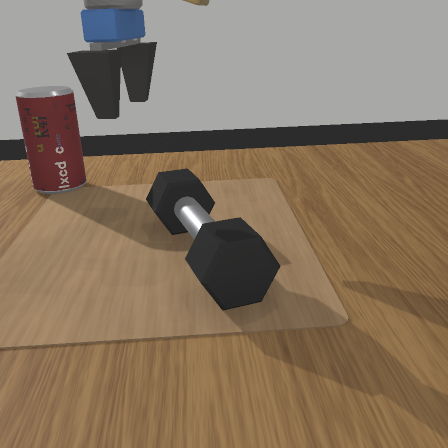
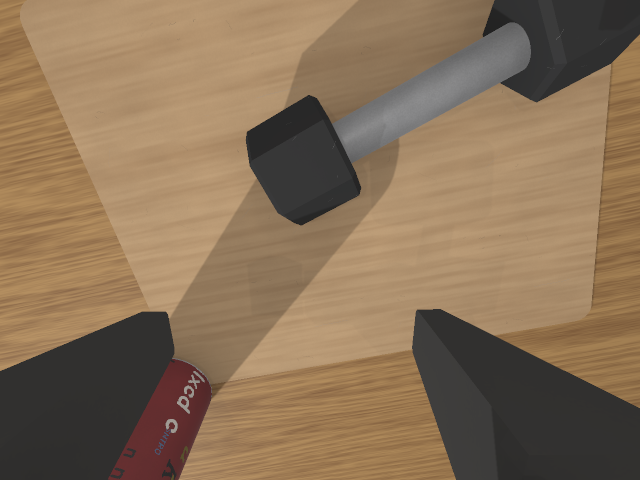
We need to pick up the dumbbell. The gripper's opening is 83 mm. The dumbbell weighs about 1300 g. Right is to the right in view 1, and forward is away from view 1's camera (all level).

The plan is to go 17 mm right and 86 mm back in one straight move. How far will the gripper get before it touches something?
All the way
